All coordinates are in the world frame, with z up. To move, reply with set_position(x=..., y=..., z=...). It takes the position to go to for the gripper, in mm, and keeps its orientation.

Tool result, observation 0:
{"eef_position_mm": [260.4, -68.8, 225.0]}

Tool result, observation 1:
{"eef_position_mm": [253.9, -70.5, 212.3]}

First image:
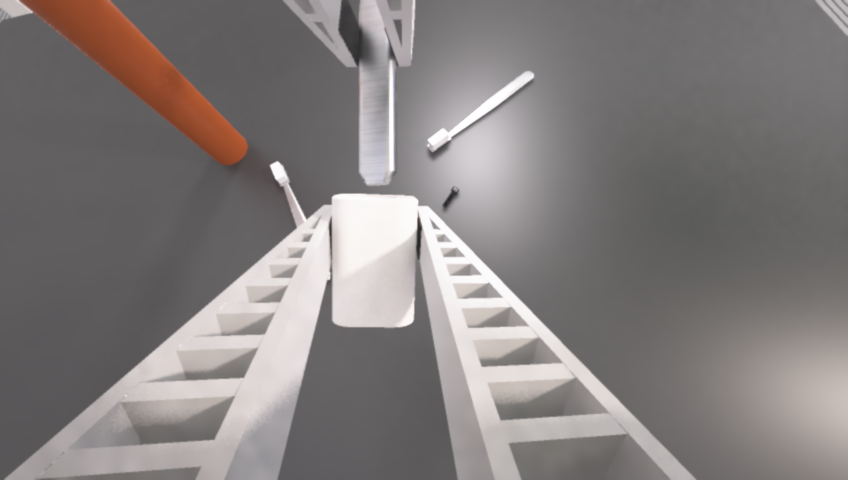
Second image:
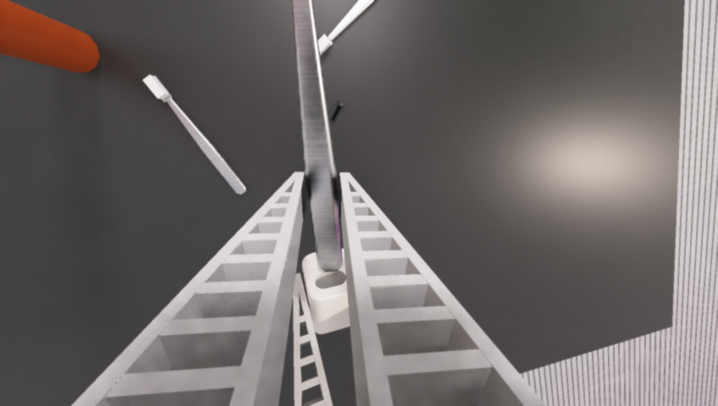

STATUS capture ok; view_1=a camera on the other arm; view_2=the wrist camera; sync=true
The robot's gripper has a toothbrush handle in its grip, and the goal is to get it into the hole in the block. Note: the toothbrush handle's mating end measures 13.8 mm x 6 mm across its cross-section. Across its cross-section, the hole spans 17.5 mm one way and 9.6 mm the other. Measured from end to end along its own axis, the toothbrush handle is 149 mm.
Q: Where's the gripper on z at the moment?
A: 212.3
